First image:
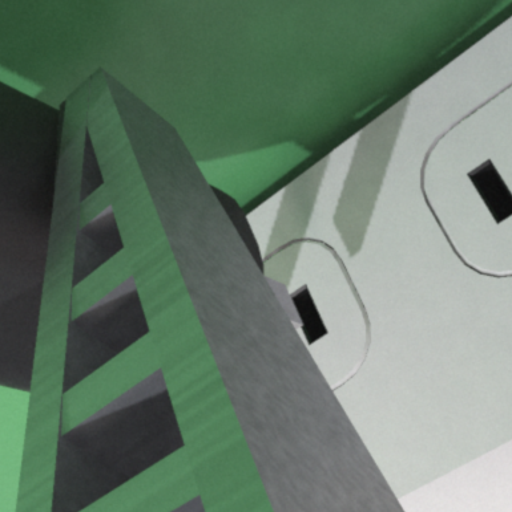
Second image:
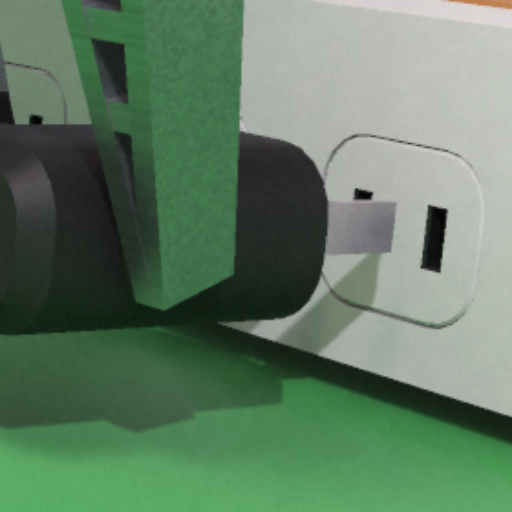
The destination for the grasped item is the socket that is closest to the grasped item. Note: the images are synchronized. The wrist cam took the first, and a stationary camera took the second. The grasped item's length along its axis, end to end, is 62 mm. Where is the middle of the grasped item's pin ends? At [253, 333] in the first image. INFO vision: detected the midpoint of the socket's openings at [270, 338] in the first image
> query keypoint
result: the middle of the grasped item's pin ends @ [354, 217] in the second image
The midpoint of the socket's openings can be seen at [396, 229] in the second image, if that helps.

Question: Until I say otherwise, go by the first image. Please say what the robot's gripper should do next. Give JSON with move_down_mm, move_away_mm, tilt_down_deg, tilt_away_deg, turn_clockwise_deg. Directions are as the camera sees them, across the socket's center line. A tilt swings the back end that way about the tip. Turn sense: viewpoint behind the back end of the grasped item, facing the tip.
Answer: {"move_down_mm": -0.2, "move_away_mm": 1.9, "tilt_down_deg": 0, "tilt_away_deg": 0, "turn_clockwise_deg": 0}
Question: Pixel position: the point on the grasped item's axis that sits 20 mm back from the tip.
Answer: [154, 298]
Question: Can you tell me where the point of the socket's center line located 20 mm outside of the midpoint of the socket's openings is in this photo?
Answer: [178, 305]
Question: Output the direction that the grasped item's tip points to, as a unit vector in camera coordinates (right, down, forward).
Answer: [0.71, 0.26, 0.66]
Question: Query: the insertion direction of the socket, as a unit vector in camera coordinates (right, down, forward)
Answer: [0.71, 0.26, 0.66]
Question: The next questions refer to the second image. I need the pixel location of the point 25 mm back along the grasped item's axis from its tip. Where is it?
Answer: [204, 221]
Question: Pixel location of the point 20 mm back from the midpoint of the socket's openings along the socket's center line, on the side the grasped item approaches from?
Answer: [281, 233]
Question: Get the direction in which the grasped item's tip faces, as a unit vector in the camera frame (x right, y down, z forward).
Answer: [0.82, -0.01, 0.57]
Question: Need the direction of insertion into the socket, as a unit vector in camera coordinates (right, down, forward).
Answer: [0.82, -0.01, 0.57]
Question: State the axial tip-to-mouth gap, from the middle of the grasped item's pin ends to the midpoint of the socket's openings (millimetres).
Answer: 7
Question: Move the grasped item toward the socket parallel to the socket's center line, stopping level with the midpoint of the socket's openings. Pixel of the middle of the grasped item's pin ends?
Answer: [391, 216]
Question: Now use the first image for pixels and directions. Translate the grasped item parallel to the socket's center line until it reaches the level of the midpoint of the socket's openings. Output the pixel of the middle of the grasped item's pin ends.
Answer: [281, 343]
